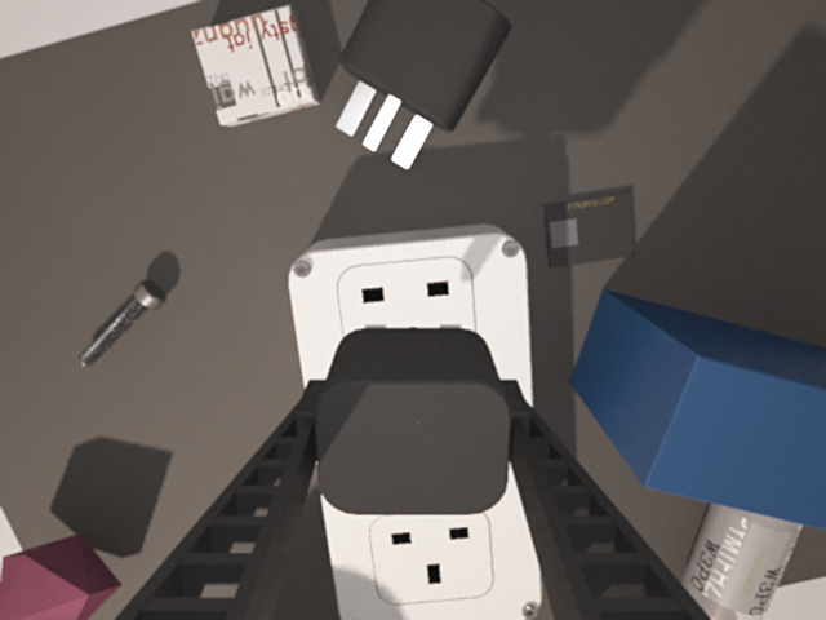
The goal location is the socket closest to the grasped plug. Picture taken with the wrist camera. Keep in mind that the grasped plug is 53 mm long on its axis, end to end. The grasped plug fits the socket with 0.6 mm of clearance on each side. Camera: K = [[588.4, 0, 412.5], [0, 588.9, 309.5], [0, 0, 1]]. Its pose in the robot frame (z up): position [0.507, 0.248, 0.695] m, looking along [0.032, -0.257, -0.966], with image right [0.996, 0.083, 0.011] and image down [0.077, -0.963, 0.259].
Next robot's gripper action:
Turn the grasped plug 5° counterclockwise, as seen from its rear end. Move the grasped plug 1.2 mm left and 5.4 mm to the near side. Then slide it straight in.
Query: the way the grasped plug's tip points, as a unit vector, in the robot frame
[0.01, 0.04, -1.00]
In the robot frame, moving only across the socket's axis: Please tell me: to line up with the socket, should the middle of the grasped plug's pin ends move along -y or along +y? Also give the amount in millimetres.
+y, 5.3 mm
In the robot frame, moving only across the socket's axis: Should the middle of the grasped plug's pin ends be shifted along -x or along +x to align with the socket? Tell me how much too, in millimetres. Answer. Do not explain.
-x, 1.8 mm
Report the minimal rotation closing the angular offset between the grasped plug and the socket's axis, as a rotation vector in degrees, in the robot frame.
[-2, 0, 0]
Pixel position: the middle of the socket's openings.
(408, 319)
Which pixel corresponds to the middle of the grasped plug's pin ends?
(412, 359)
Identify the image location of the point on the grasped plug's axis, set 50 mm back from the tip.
(412, 444)
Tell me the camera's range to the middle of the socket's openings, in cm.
20.1 cm
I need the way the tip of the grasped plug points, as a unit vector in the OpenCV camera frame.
[0.00, -0.29, 0.96]
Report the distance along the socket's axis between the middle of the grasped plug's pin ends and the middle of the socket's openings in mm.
25.7 mm
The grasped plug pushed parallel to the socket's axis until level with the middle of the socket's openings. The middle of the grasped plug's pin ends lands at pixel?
(412, 334)
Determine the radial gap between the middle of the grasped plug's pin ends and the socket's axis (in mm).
5.6 mm
